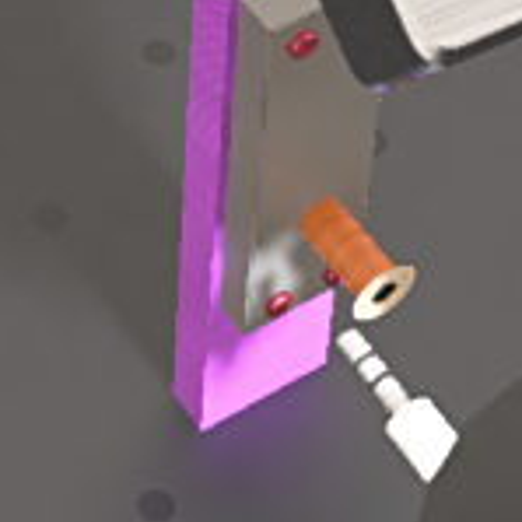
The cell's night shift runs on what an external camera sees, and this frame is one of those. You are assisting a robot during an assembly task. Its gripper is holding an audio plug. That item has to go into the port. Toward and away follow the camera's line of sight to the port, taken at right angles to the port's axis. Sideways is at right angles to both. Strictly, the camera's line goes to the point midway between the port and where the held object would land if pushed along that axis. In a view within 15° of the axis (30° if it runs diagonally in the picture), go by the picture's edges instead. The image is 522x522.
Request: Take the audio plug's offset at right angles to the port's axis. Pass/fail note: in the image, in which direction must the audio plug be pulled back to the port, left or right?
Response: Right

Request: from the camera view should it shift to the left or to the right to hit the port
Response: to the right
